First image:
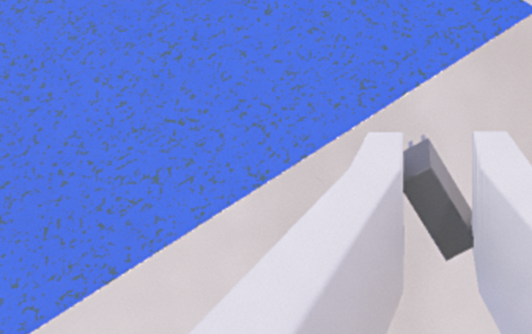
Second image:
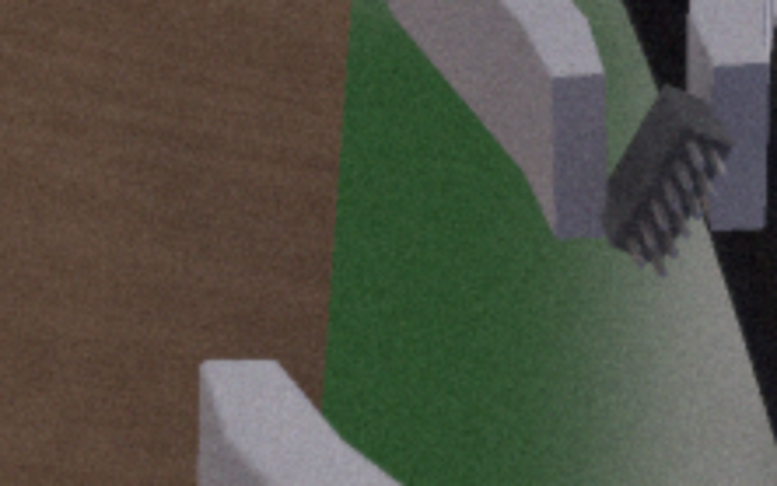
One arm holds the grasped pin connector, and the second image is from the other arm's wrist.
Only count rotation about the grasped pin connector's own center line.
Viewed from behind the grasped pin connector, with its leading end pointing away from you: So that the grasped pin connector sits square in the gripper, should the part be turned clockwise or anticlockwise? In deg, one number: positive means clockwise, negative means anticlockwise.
29
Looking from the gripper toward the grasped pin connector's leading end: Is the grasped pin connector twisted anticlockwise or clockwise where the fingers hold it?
anticlockwise
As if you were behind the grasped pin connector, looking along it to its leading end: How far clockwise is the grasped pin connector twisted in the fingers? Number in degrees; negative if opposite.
-29
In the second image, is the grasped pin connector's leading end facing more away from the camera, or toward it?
toward
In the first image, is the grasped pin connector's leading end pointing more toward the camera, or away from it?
away
